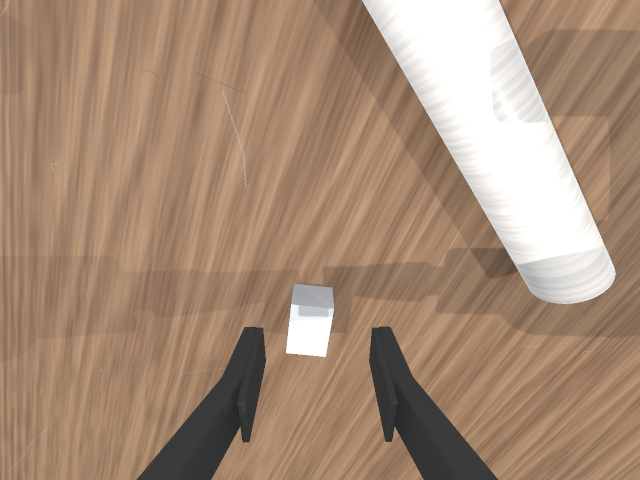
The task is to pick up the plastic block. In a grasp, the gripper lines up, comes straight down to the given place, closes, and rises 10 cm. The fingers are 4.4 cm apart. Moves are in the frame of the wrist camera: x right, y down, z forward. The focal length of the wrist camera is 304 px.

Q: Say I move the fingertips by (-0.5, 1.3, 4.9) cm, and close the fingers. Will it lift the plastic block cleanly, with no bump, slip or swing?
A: Yes.

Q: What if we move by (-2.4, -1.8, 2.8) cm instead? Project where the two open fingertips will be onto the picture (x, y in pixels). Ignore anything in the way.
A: (228, 290) and (314, 290)

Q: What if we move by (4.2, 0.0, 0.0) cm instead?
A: (365, 344) and (470, 344)
